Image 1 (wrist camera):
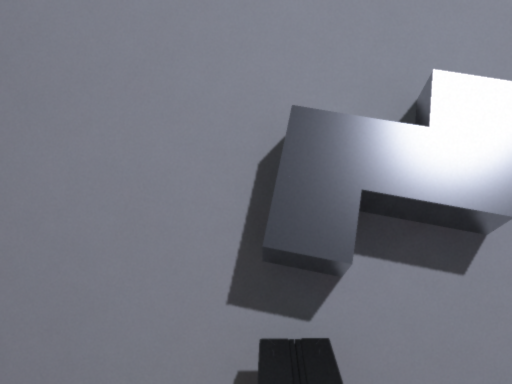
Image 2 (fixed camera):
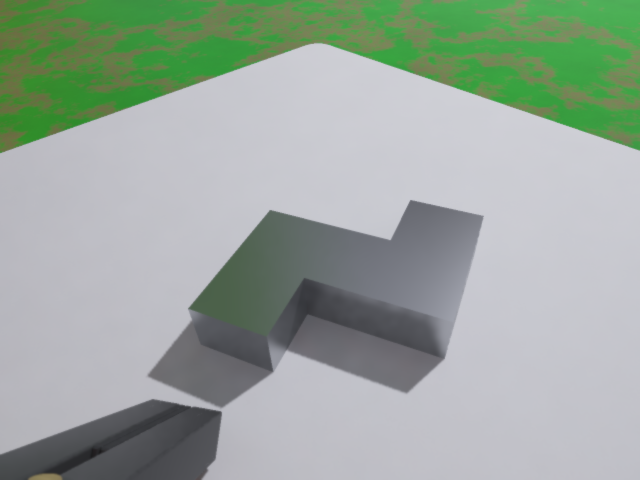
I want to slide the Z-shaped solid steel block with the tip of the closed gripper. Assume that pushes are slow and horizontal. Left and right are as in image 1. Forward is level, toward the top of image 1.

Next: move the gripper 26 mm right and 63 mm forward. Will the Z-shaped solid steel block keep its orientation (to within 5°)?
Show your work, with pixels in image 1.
The push goes from [294, 356] to [358, 172].
In image 1, it goes mostly up.
The center of mass is at [389, 169].
The push's line passes left of the center of mass.
Pushing up, left of the center of mass, turns it clockwise.
Answer: No.
